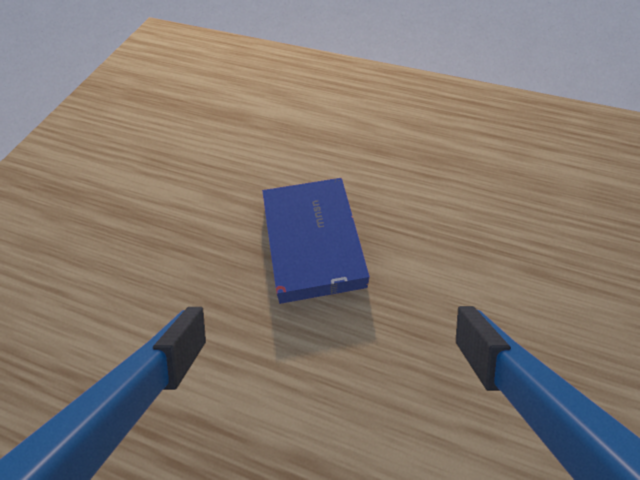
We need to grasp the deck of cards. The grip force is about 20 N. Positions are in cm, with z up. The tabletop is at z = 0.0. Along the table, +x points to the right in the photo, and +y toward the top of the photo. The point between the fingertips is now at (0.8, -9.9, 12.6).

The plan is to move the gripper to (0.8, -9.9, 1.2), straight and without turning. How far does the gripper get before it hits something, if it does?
All the way
